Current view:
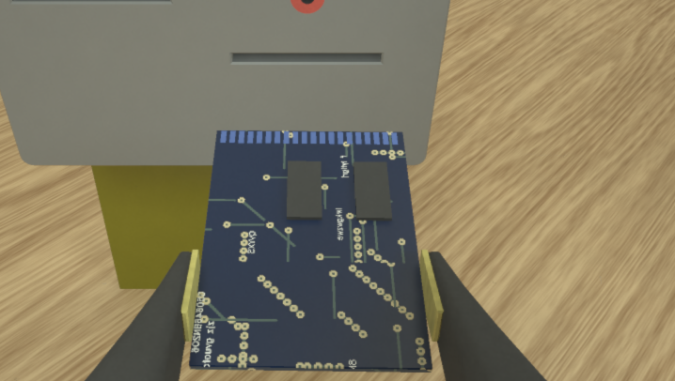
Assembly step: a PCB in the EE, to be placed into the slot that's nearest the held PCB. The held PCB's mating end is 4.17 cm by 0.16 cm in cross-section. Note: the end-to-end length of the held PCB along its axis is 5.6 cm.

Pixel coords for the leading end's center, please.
(309, 132)
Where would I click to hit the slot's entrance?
(306, 58)
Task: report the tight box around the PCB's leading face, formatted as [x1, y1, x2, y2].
[217, 129, 401, 136]
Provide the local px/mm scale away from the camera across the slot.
3.1
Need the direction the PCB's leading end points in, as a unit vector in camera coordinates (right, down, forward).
[0.02, -0.77, 0.64]
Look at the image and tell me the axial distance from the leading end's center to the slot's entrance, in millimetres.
46.5 mm
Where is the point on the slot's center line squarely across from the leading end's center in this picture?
(310, 155)
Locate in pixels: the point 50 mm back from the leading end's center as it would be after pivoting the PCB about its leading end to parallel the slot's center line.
(316, 304)
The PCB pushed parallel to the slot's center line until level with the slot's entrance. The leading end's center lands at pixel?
(306, 38)
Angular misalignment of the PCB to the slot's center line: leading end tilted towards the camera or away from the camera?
towards
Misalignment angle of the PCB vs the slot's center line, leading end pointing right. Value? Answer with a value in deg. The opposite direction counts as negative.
+1.4
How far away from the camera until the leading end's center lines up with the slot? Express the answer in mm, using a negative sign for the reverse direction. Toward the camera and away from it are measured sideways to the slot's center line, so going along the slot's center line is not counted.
+6.2
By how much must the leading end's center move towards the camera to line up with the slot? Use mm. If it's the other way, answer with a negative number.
-6.2
